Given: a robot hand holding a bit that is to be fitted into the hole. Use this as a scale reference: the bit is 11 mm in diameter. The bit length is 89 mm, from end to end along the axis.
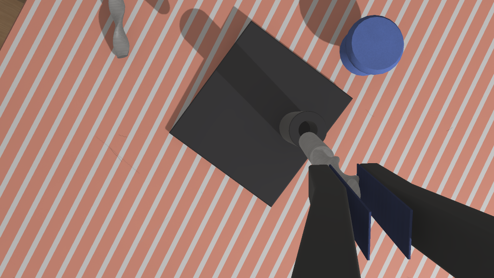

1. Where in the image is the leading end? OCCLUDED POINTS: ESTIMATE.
[308, 141]
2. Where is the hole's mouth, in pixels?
[308, 130]
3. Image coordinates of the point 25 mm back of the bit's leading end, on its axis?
[316, 151]
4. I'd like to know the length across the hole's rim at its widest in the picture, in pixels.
19
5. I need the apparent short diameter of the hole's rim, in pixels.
19
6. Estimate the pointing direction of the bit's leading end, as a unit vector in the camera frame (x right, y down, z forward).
[0.01, -0.18, 0.98]
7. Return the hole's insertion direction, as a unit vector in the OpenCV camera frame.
[-0.03, -0.06, 1.00]
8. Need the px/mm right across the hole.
1.7
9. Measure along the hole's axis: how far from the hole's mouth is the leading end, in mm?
Unclear when looking along the axis: roughly 0 to 20 mm. A side view would help.
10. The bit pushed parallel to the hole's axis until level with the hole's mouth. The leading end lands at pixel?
[303, 139]
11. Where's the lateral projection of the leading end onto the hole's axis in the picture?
[313, 131]
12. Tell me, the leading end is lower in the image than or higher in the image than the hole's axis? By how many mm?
5.7 mm lower
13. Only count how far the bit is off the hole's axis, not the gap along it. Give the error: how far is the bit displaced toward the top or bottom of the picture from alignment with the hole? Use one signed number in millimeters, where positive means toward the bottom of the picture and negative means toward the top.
+5.7 mm
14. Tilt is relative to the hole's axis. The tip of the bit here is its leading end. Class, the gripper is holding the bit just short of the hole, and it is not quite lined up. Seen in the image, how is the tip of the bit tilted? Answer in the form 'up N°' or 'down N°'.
up 7°
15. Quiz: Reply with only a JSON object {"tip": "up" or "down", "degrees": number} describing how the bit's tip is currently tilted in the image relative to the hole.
{"tip": "up", "degrees": 7}
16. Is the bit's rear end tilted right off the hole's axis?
No
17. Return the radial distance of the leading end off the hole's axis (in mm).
6.3
